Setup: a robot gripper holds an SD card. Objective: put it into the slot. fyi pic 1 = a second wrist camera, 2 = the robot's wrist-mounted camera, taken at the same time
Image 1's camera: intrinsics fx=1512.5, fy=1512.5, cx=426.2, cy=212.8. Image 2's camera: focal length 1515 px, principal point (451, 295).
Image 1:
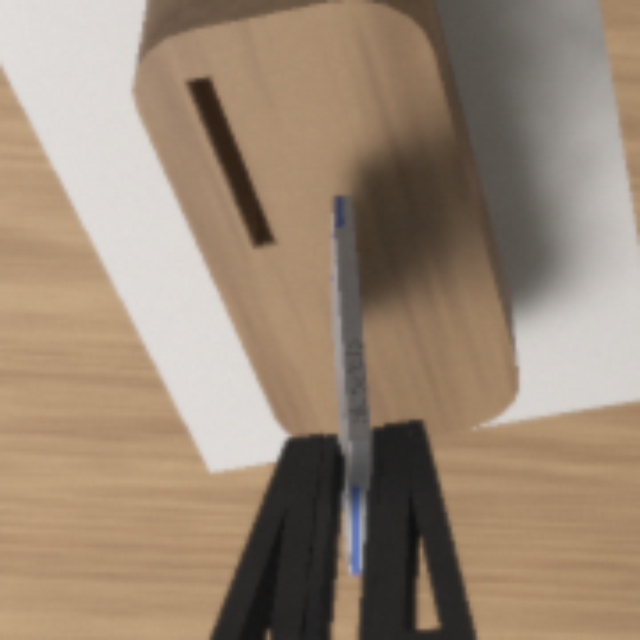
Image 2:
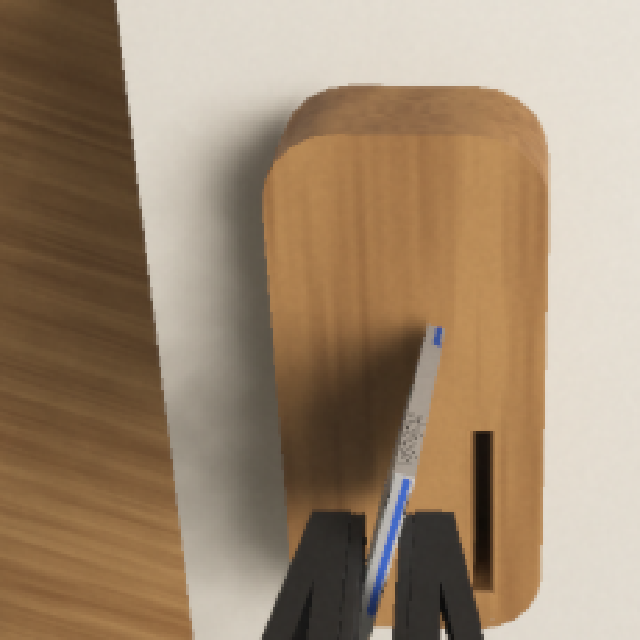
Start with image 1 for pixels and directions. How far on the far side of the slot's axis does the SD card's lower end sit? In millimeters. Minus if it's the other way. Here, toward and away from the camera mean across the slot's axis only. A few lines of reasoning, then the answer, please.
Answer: Image 1: leading end at (341, 269), slot at (233, 167)
Image 2: leading end at (412, 414), slot at (481, 515)
Let g be the gap along the axis, d the offset away from image 1's camera, and s the offset to the right in image 1
s ≈ 12.2 mm
In image 1 it looks 10.5 mm out along the axis: 0.66 g + 0.75 d - 0.04 s = 10.5
In image 2 it looks -11.1 mm out along the axis: 0.61 g - 0.77 d - 0.2 s = -11.1
Solving: g = 2.0 mm, d = 12.9 mm
Answer: 12.9
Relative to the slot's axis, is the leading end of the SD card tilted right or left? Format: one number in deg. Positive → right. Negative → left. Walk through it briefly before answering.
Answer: Leading end at (341, 269)
30 mm back along its center line: (358, 494)
If it were straight, that would be at (342, 484)
The difference has a component of 16.6 px right
At about 10.11 px/mm, that's 16.6 / 10.11 = 1.6 mm
Its back end leans asin(1.6 / 30) = 3° that way, so its leading end points left
Answer: -3
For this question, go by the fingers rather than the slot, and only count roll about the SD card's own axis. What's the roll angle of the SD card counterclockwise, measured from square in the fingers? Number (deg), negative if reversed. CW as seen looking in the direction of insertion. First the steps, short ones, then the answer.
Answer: Across its leading end, its midline runs from (332, 269) to (351, 268)
Square in the fingers, that would run from (332, 271) to (350, 267)
So it's rolled about 14° clockwise
Answer: -14
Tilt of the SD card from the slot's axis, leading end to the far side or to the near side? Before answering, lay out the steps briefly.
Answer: If it were straight, the SD card would be seen about 45° from end-on
It's seen about 48° from end-on
Its back end leans 48 - 45 = 3° to the far side, so its leading end points to the near side
Answer: Near side
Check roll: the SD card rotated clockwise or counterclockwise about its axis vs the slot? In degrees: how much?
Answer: Clockwise, 14°
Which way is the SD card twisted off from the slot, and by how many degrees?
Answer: Clockwise, 14°
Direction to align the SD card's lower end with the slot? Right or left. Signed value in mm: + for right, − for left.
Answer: -12.2
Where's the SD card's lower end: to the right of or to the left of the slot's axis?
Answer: Right
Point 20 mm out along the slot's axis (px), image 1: (223, 301)
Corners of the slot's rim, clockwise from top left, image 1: (187, 82), (210, 77), (275, 243), (255, 247)
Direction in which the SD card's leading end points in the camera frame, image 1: [-0.09, -0.72, 0.69]
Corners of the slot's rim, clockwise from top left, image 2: (471, 432), (491, 433), (491, 592), (472, 592)
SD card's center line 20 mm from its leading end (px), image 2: (391, 509)
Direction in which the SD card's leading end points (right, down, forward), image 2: [0.09, -0.42, 0.90]
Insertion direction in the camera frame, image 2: [0.05, -0.49, 0.87]
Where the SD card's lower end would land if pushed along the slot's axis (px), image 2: (414, 404)
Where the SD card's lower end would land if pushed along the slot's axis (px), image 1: (341, 256)
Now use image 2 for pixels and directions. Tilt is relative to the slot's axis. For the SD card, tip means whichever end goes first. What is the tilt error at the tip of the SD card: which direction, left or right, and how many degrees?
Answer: Right, 2°
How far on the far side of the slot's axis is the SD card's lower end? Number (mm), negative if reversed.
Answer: -15.2
